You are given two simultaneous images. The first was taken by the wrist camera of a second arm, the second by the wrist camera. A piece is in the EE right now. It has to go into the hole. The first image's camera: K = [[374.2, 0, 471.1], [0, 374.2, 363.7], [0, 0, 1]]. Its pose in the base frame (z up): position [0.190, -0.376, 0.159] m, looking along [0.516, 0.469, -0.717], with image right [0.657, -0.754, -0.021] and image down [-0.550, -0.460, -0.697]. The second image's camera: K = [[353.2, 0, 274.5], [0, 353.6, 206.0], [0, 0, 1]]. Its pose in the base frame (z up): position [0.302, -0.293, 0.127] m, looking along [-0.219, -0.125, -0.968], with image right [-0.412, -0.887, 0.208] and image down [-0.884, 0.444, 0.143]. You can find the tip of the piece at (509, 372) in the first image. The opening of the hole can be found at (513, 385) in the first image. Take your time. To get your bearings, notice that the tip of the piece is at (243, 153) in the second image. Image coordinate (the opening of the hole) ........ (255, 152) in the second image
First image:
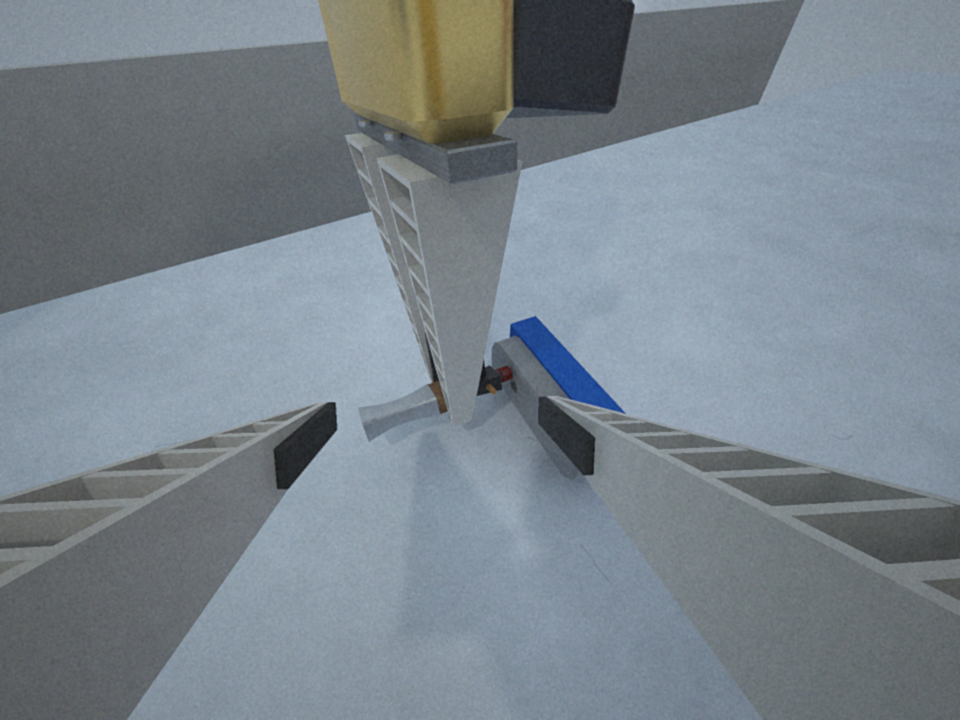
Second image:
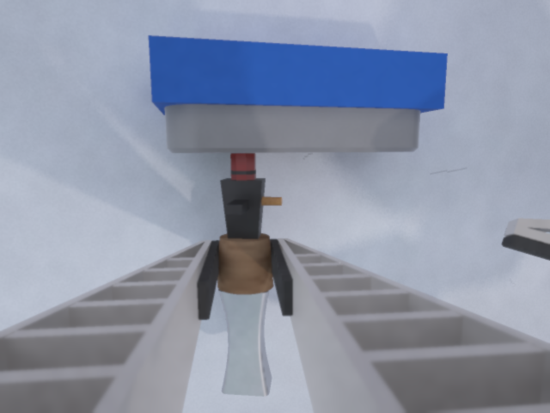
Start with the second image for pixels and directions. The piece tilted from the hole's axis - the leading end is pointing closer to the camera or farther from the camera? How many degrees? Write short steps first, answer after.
If it were straight, the piece would be seen about 90° from end-on
It's seen about 90° from end-on
Its rear end leans 90 - 90 = 0°
Answer: 0 degrees
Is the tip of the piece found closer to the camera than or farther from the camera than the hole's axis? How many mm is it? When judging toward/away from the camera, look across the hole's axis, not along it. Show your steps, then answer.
The second image: leading end at (243, 153), hole at (255, 152)
The first image: leading end at (509, 372), hole at (513, 385)
Let g be the gap along the axis, d the offset away from the second image's camera, and s the offset to the right in the second image
s ≈ -3.8 mm
In the second image it looks 0.1 mm out along the axis: 1.0 g = 0.1
In the first image it looks -7.0 mm across the axis (down is positive): 0.7 d + 0.72 s = -7.0
Solving: g = 0.1 mm, d = -6.1 mm
Answer: closer, 6.1 mm
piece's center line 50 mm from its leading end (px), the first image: (414, 406)
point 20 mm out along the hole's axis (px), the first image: (477, 399)
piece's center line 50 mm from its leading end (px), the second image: (246, 314)
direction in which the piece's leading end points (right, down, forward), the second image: [-0.01, -0.99, -0.15]
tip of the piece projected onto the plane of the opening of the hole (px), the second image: (243, 152)
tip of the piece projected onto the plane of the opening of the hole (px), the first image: (509, 372)
